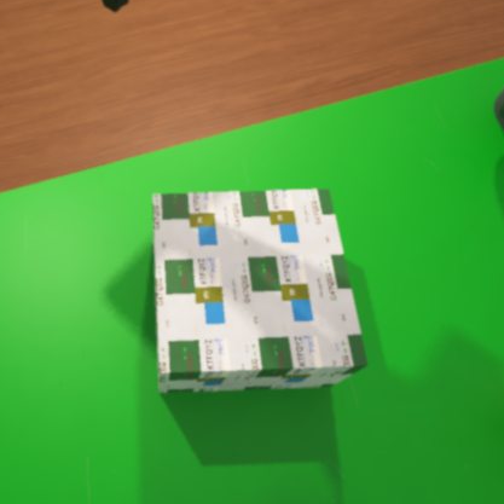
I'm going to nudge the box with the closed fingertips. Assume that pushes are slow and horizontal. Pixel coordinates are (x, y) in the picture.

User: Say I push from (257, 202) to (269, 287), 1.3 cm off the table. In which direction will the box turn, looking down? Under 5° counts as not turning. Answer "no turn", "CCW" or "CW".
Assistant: CW
